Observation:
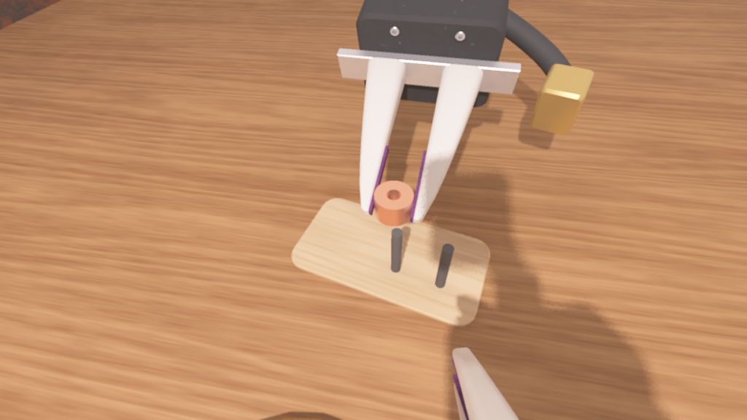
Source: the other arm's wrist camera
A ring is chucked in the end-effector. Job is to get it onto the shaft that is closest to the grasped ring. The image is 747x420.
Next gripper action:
Move the ring 2 mm right and 3 mm farther from the camera. Then guide it straight on.
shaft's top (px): (396, 232)
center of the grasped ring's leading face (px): (393, 212)
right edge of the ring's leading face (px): (412, 212)
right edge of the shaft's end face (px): (402, 232)
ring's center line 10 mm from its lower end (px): (393, 198)
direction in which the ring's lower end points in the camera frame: [0.03, 0.65, 0.76]
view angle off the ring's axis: 40°
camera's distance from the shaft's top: 18.5 cm
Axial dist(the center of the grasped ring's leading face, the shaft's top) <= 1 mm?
no
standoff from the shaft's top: 20 mm
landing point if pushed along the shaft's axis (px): (392, 237)
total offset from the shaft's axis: 4 mm
